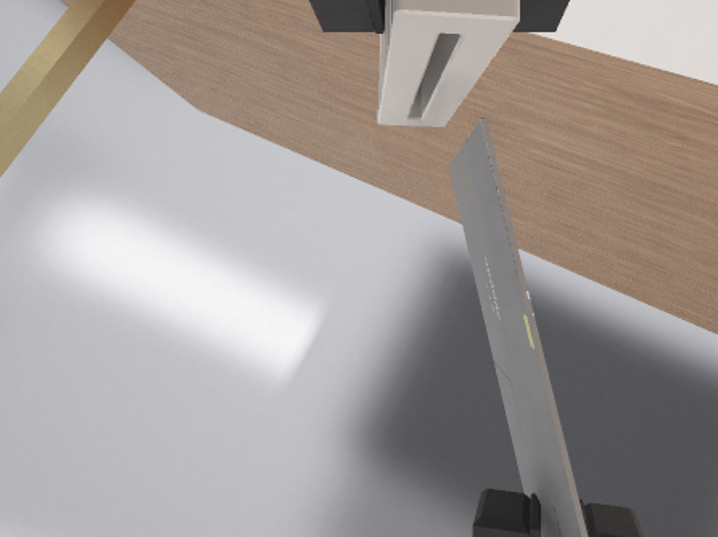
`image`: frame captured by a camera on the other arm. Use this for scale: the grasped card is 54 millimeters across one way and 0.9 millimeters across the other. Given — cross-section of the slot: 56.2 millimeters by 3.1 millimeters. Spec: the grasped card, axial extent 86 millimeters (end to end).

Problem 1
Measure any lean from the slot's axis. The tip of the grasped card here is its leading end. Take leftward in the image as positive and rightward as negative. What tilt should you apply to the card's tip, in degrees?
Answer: -13.3°
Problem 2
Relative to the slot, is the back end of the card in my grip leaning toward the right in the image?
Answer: Yes
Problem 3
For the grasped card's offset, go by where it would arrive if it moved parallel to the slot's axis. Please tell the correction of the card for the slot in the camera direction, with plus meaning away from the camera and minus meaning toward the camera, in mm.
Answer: -9.3 mm
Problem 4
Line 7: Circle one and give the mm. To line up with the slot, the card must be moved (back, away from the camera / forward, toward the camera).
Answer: Forward, toward the camera, 9.3 mm
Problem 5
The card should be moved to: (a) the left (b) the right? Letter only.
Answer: a
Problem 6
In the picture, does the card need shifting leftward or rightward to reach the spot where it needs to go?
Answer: It needs shifting leftward.
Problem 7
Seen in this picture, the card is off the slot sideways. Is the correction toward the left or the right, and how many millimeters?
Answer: Toward the left, 6.9 mm
